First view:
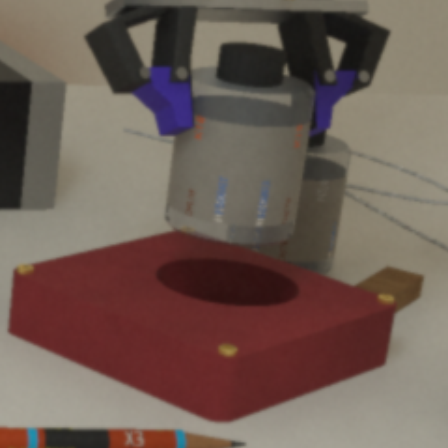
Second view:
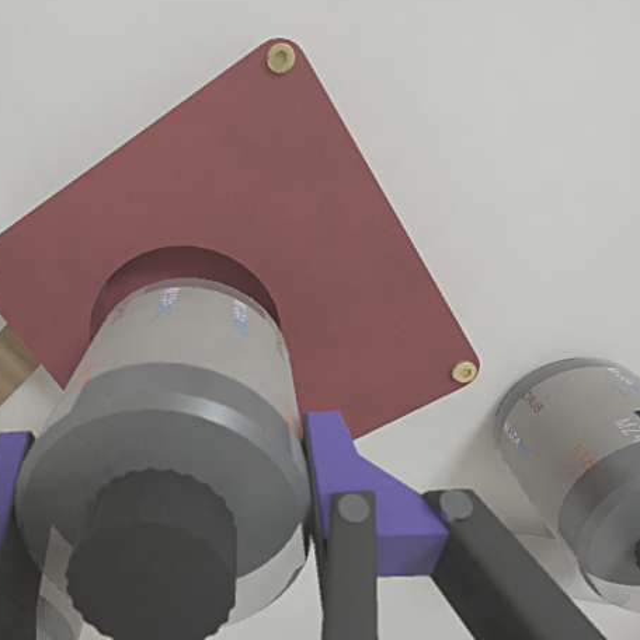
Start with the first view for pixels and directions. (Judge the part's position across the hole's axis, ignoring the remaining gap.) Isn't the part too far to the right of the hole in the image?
No

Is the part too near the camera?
Yes

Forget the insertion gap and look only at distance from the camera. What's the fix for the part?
Move it away from the camera.

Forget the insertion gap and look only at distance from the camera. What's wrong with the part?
Too close to the camera.
